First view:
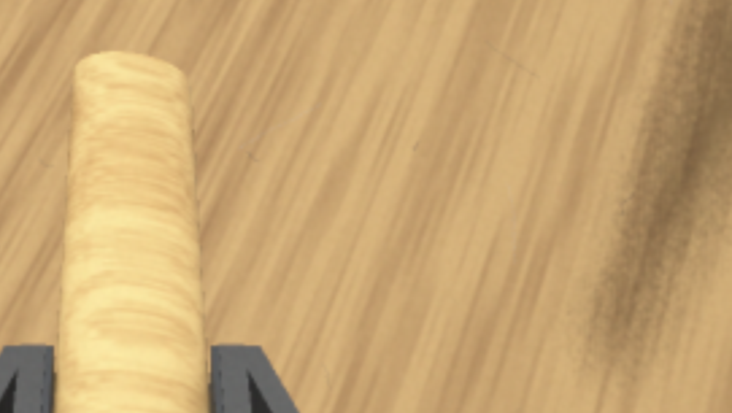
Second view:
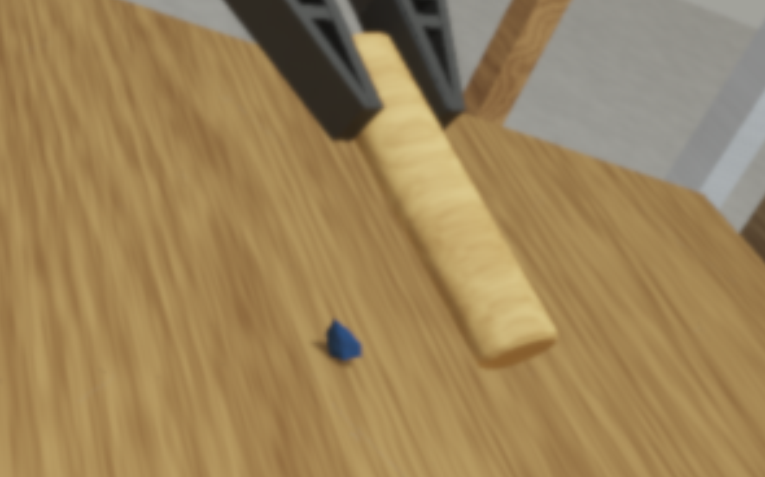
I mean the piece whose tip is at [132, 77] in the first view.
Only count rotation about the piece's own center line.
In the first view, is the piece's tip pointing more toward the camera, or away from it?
away
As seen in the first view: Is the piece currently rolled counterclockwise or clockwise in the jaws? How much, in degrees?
clockwise, 15°
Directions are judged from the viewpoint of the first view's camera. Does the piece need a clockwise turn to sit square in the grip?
no
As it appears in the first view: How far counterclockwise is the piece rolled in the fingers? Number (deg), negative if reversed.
-15
